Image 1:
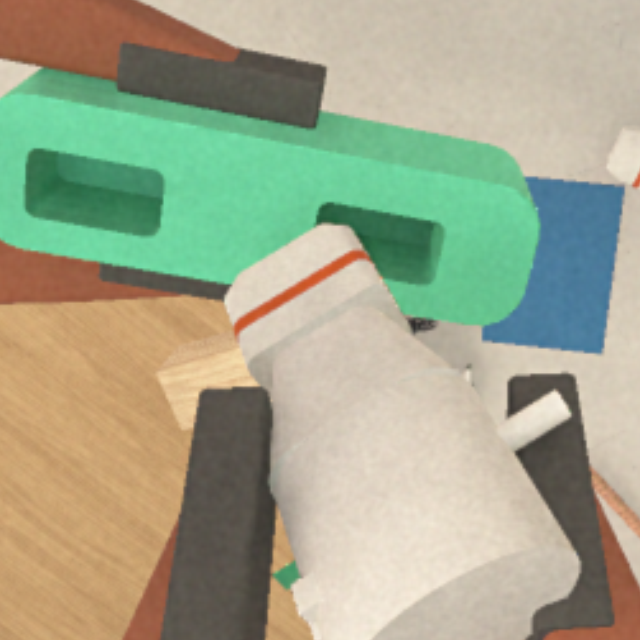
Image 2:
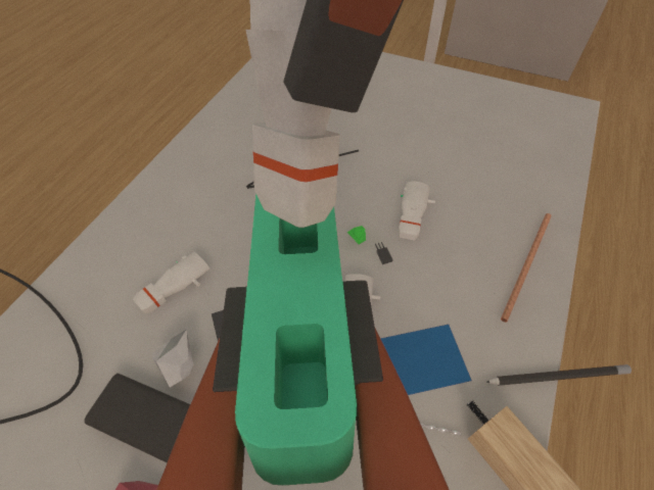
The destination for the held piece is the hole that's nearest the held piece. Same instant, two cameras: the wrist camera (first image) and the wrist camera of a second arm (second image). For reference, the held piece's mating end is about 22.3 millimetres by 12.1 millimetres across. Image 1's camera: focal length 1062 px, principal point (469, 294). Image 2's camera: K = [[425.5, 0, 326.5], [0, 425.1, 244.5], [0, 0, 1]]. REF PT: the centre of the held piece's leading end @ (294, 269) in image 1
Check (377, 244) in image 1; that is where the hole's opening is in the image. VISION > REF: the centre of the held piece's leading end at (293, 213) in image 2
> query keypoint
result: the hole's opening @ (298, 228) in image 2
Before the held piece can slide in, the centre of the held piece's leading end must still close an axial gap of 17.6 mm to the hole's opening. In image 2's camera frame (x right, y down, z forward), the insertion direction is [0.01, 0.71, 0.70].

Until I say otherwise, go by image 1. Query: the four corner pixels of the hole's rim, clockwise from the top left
(319, 200), (447, 223), (433, 287), (307, 265)
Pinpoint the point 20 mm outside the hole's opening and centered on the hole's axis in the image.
(376, 291)
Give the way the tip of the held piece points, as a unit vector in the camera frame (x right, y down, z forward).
[-0.36, -0.51, 0.78]
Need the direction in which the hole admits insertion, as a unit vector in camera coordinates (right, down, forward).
[-0.07, -0.41, 0.91]
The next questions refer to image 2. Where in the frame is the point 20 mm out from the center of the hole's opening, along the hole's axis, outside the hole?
(293, 178)
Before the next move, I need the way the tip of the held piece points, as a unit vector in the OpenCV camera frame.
[-0.05, 0.90, 0.44]
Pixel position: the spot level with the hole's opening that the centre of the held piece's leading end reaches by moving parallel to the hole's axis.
(297, 258)
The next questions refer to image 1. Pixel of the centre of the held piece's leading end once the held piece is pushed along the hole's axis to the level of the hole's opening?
(302, 229)
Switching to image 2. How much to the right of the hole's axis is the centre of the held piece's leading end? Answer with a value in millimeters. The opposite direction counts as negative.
-0.9
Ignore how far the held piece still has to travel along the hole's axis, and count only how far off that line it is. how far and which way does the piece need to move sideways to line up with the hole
0.9 mm right
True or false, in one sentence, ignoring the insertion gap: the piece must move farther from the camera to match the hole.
True, it must move farther from the camera.
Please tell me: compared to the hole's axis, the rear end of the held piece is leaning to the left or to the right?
Right
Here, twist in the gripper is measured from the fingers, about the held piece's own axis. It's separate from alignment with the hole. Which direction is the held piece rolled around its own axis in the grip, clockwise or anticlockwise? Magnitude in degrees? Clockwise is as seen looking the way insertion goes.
Anticlockwise, 23 deg
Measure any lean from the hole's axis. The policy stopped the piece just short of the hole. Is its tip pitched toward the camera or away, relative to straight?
Its tip is pitched toward the camera.
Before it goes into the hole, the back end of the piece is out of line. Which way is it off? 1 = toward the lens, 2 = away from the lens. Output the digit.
2
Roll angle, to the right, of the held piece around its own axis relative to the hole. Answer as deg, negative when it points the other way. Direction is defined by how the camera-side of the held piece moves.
39
